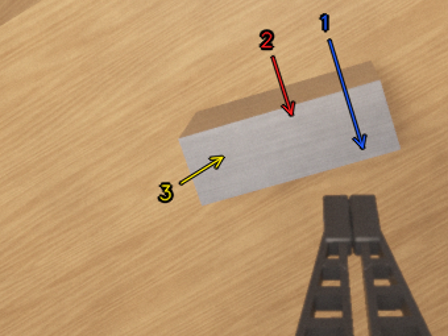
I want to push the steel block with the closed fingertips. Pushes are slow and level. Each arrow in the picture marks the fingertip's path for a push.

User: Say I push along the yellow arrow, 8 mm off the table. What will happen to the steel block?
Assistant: It slides along with almost no turn.
